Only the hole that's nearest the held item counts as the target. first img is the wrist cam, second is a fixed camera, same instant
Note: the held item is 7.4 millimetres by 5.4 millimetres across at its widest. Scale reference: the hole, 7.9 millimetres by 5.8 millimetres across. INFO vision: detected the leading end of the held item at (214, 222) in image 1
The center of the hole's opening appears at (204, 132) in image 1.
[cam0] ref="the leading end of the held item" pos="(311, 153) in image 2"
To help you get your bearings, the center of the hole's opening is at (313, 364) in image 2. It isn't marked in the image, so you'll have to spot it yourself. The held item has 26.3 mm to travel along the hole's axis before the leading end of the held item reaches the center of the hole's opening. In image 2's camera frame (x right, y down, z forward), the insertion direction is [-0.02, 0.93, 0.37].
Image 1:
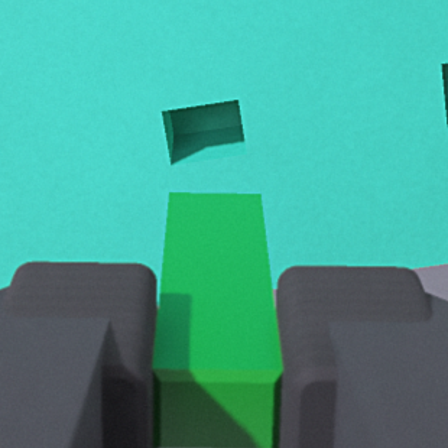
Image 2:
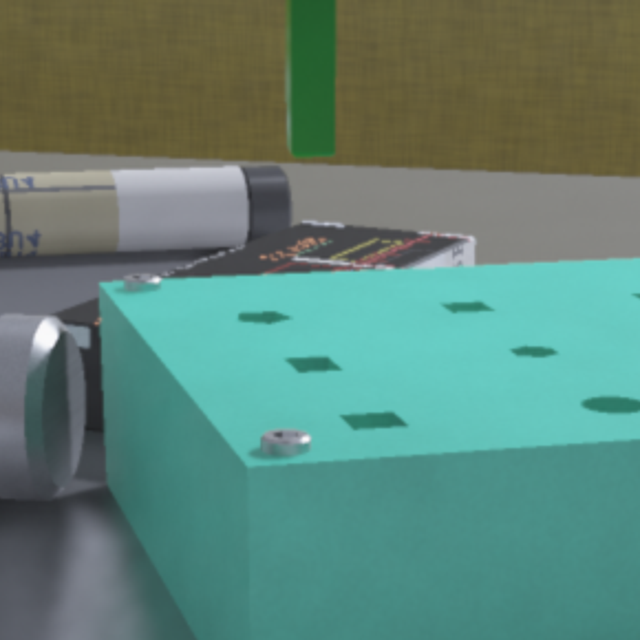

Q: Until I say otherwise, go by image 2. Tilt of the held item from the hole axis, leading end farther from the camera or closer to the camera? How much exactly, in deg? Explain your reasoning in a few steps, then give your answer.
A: If it were straight, the held item would be seen about 82° from end-on
It's seen about 82° from end-on
Its back end leans 82 - 82 = 0°
Answer: 0 deg
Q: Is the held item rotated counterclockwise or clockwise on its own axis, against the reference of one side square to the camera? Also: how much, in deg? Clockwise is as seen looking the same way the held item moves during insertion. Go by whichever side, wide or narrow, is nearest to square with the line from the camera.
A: 4 deg counterclockwise
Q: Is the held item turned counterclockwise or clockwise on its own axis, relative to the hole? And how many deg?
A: 10 deg clockwise
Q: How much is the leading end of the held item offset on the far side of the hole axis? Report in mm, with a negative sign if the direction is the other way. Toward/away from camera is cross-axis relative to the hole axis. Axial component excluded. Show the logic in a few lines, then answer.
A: Image 2: leading end at (311, 153), hole at (313, 364)
Image 1: leading end at (214, 222), hole at (204, 132)
Let g be the gap along the axis, d the offset away from image 2's camera, and s the offset to the right in image 2
s ≈ -0.2 mm
In image 2 it looks 25.3 mm out along the axis: 0.97 g + 0.24 d = 25.3
In image 1 it looks 0.9 mm across the axis (right is positive): -1.0 d + 0.08 s = 0.9
Solving: g = 26.3 mm, d = -0.9 mm
Answer: -0.9
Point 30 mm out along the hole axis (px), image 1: (203, 235)
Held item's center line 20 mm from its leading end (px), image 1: (215, 322)
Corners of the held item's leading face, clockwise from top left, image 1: (175, 196), (254, 197), (252, 247), (175, 246)
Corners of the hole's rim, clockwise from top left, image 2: (283, 358), (327, 355), (343, 370), (298, 372)
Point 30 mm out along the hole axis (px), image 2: (312, 120)
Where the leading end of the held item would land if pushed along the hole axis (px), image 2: (311, 366)
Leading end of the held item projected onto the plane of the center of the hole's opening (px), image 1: (213, 135)
